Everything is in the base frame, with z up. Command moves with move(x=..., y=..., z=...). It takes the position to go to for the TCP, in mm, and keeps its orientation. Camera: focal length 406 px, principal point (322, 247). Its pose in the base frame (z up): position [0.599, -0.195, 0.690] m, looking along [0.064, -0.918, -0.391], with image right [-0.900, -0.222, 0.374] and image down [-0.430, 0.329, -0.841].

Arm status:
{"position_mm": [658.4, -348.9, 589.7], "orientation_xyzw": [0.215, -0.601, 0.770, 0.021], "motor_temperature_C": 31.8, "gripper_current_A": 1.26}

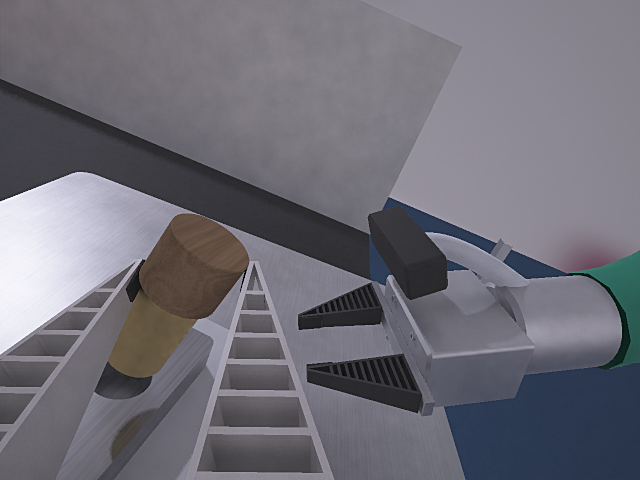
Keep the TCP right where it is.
move(x=658.4, y=-348.9, z=589.7)

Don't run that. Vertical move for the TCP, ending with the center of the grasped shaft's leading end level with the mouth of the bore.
move(x=658.4, y=-348.9, z=568.9)
